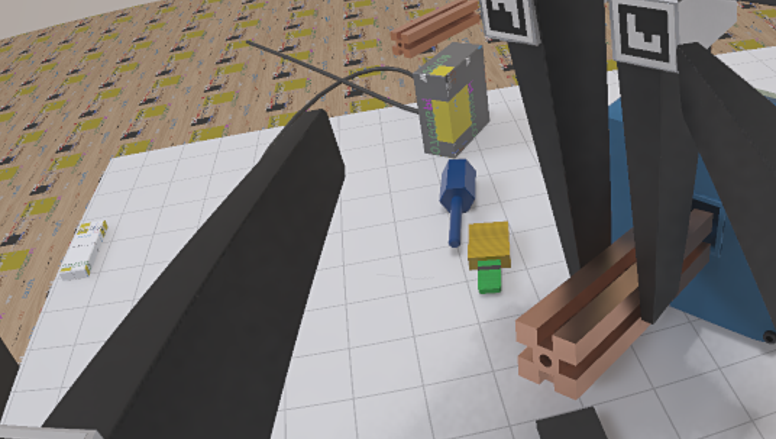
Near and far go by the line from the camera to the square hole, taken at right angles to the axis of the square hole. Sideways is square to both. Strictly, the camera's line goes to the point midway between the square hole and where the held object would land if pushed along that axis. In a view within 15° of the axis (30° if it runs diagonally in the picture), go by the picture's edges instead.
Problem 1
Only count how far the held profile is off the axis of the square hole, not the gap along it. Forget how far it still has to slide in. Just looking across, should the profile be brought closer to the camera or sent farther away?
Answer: closer
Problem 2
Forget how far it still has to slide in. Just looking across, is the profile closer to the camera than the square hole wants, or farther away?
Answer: farther away
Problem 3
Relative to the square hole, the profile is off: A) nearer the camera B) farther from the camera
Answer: B
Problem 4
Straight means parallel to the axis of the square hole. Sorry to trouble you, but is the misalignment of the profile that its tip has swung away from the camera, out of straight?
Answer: Yes
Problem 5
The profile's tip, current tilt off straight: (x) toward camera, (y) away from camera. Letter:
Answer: y
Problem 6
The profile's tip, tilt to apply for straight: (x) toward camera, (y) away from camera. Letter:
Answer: x
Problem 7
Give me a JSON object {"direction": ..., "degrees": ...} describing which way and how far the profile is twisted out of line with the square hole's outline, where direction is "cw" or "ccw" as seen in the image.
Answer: {"direction": "ccw", "degrees": 5.2}
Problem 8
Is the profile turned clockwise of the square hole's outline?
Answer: No.
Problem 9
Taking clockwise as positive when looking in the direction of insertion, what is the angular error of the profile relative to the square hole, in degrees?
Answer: -5.2°
